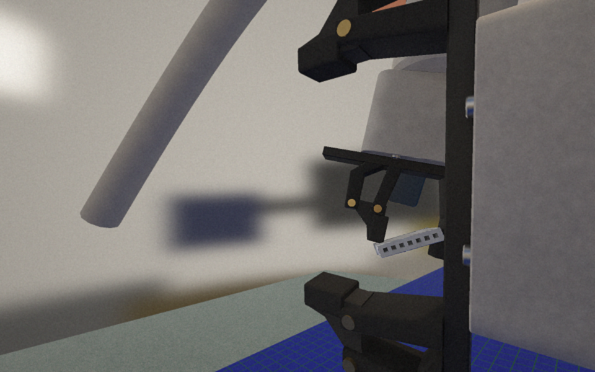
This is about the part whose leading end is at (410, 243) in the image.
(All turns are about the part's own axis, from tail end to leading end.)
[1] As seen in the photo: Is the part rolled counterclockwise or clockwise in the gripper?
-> counterclockwise
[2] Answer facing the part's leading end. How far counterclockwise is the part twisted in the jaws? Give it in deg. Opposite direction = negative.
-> 31.7
